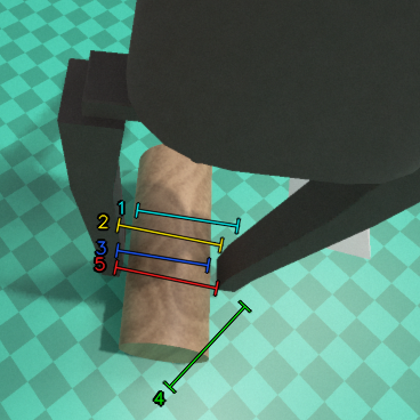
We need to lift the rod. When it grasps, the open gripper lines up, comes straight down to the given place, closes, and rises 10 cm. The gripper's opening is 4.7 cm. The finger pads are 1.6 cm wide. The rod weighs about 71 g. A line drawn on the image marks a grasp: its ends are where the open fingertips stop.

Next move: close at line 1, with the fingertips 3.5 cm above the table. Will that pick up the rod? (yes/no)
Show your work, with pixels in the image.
Open fingertips: [137, 210] and [237, 226]
Way in: clear.
The fingers overlap it by 0.4 cm from their tips.
They meet a corner or a slope.
That's too steep for friction to hold.
Answer: no
